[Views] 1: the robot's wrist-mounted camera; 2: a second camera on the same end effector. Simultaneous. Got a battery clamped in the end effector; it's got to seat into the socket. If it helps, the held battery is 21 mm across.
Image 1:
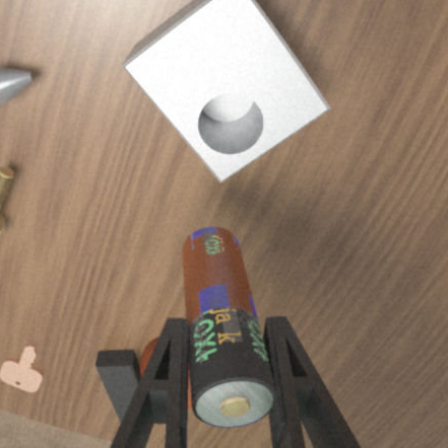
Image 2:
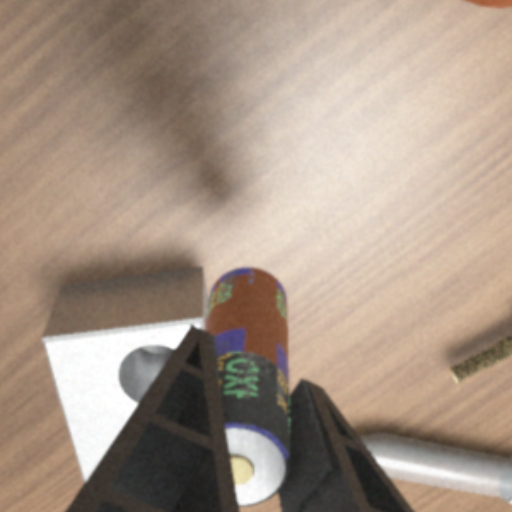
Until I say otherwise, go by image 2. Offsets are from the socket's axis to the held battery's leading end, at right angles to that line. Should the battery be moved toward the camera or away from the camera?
away from the camera
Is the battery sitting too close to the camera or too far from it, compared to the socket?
Too close
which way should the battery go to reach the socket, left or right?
left
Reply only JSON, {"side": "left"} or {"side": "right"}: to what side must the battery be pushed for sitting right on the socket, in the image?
{"side": "left"}
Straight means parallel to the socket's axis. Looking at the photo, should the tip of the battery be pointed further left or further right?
It should be pointed further left.
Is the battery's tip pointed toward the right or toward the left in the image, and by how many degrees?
Toward the right, 5°
